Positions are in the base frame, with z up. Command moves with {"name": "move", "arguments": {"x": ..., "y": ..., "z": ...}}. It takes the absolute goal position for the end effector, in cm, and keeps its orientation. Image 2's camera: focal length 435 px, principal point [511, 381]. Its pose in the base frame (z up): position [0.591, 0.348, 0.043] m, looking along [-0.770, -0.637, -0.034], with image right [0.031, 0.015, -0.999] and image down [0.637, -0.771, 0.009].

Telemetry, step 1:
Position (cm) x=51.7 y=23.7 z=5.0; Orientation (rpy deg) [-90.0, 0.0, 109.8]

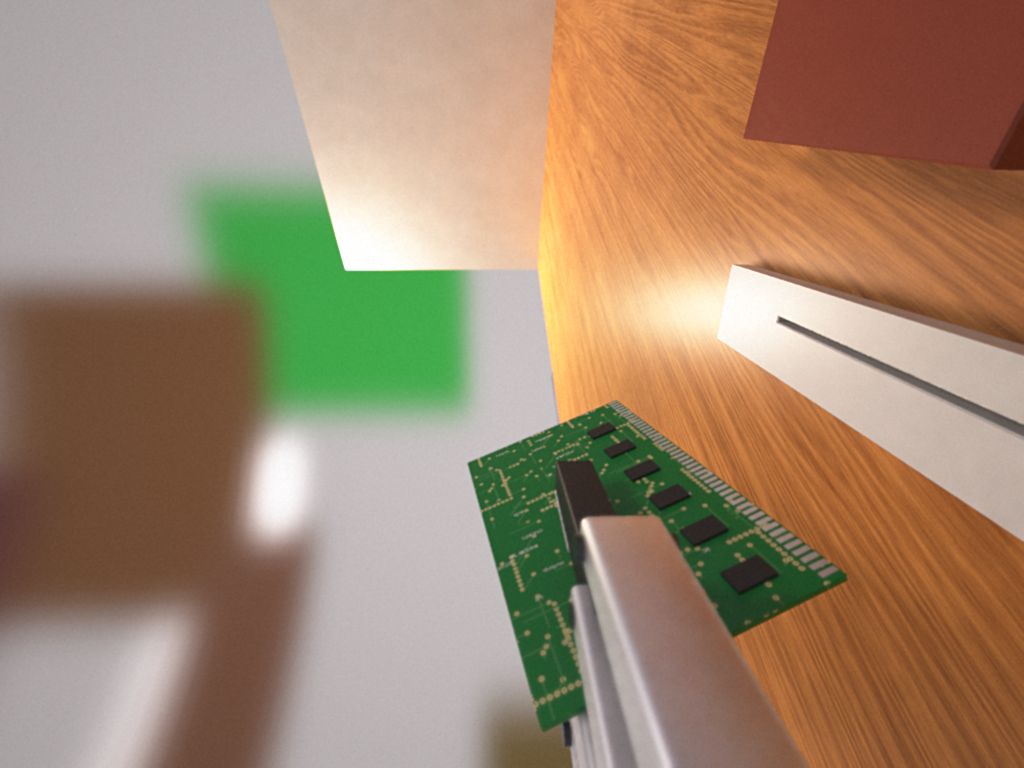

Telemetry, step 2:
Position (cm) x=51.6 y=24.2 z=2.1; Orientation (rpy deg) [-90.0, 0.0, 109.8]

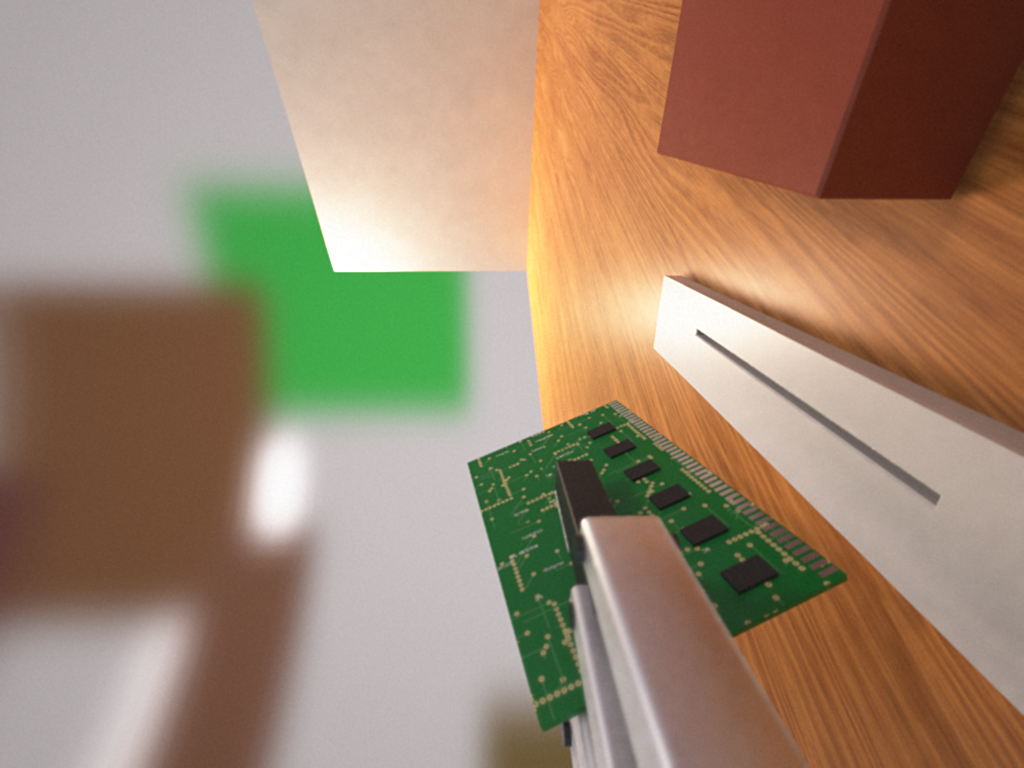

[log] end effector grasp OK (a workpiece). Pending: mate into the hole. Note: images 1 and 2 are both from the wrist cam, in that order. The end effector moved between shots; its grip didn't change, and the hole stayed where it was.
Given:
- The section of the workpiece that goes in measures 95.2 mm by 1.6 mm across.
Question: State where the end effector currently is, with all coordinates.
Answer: x=51.6 y=24.2 z=2.1
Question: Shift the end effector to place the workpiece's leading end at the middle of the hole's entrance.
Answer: {"name": "move", "arguments": {"x": 50.9, "y": 26.3, "z": 0.3}}
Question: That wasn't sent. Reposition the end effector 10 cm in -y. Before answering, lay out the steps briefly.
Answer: Now at x=51.6 y=24.2 z=2.1
Move by x=0.0 y=-10.0 z=0.0
x: 51.6 + 0.0 = 51.6
y: 24.2 - 10.0 = 14.2
z: 2.1 + 0.0 = 2.1
Answer: {"name": "move", "arguments": {"x": 51.6, "y": 14.2, "z": 2.1}}
